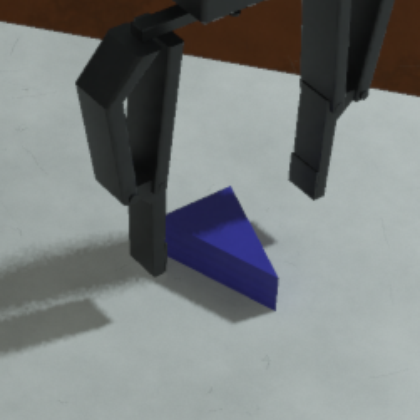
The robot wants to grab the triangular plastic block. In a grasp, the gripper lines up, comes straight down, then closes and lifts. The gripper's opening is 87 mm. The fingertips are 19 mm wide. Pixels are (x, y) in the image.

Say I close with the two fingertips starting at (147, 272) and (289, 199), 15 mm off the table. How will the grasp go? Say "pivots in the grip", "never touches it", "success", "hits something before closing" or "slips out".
success
